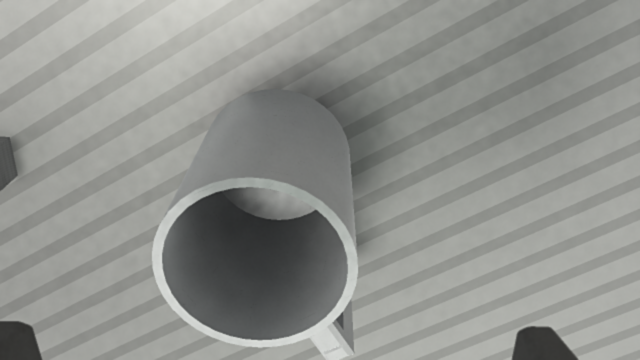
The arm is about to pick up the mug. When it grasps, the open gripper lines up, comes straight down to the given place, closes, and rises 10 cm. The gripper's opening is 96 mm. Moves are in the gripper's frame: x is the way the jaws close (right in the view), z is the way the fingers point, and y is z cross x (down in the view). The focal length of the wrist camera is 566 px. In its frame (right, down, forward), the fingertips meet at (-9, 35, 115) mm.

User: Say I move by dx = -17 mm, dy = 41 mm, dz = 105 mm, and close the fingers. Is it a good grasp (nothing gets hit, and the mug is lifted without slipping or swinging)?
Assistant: Yes

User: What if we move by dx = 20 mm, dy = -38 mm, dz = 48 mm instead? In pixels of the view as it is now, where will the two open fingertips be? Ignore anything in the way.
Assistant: (173, 98) and (561, 100)

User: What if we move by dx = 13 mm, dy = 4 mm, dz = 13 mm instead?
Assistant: (126, 323) and (553, 328)
